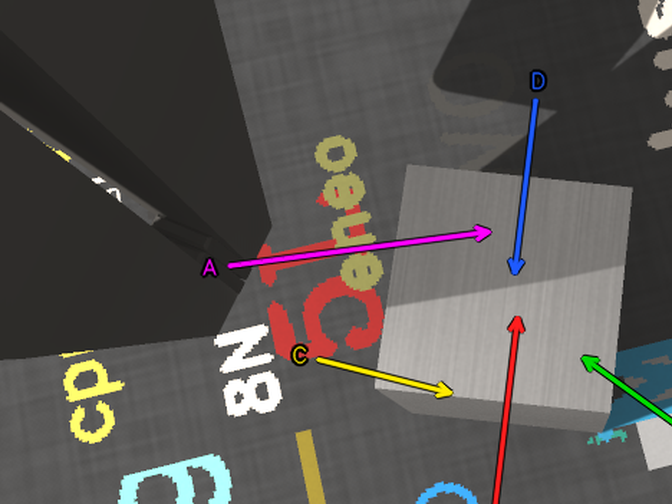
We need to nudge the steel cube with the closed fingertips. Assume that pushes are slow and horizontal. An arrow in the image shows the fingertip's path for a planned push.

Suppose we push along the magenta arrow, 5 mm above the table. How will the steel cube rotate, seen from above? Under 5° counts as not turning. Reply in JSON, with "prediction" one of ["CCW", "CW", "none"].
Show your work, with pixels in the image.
The push goes from (230, 265) to (488, 231).
In the image, it goes mostly right.
The center of mass is at (512, 310). Projected to the push's height, it's at (516, 325).
The push's line passes above the center of mass.
Pushing right, above the center of mass, turns it clockwise.
Answer: {"prediction": "CW"}
